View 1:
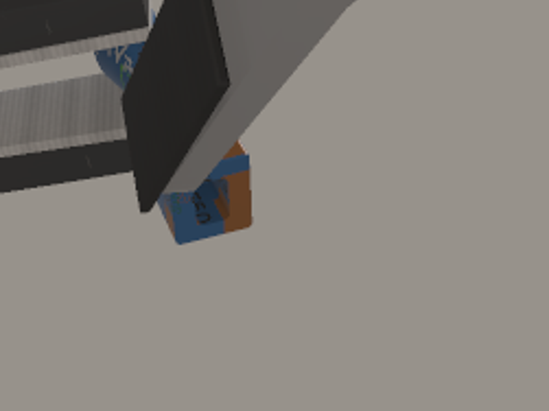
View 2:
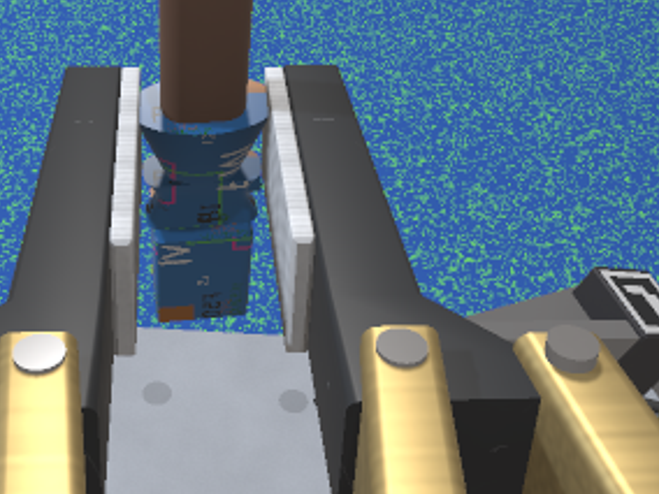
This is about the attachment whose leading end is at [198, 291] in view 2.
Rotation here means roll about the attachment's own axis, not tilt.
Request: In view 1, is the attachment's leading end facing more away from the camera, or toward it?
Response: toward
